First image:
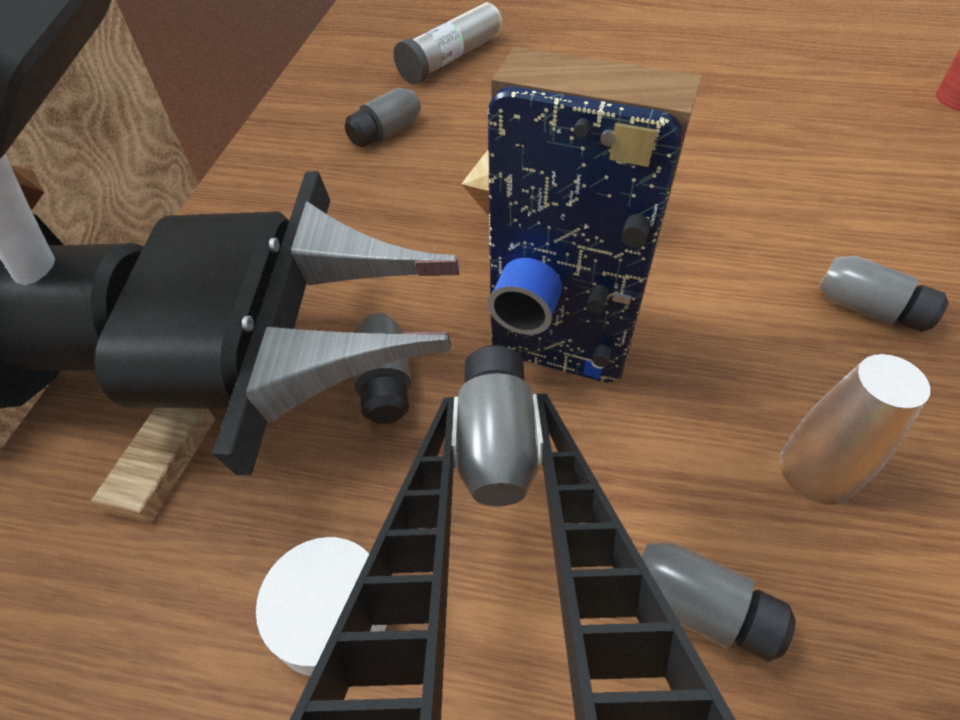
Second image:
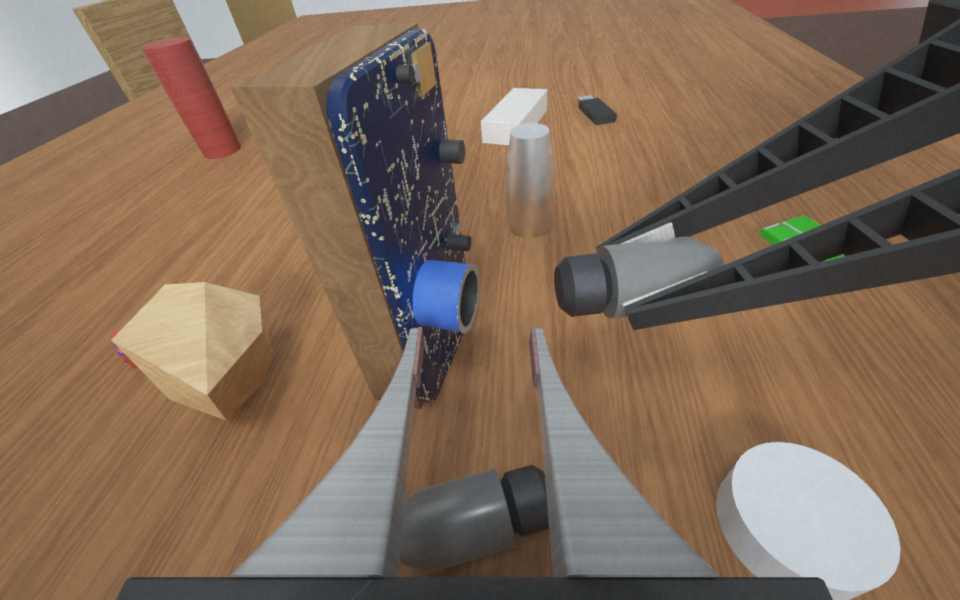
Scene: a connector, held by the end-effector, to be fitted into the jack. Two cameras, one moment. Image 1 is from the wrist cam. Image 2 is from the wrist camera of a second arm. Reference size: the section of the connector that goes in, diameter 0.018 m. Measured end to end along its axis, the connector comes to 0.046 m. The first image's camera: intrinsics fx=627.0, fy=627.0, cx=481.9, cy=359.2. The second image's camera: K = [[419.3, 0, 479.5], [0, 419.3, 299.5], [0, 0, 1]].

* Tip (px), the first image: (493, 357)
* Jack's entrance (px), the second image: (469, 298)
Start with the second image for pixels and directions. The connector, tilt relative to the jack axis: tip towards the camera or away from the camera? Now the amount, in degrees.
16° towards
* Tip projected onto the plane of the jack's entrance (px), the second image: (467, 276)
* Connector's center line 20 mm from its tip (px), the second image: (625, 280)
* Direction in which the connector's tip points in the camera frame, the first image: [-0.02, -0.79, 0.61]
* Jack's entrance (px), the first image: (519, 311)
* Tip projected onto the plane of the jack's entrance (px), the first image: (522, 294)
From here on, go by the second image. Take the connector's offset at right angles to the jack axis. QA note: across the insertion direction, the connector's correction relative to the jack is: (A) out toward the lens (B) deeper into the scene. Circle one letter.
B
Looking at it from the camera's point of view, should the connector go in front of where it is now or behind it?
behind
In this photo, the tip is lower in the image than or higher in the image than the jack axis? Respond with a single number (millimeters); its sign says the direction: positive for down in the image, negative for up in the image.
-6.8
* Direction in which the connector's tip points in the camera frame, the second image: [-0.99, 0.12, -0.01]
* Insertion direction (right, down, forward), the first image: [0.34, -0.74, 0.57]
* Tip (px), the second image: (558, 287)
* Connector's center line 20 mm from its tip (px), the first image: (495, 412)
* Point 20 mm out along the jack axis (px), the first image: (500, 353)
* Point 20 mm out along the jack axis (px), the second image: (529, 306)
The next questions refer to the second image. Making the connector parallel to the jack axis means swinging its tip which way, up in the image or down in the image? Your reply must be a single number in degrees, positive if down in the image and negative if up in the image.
-14
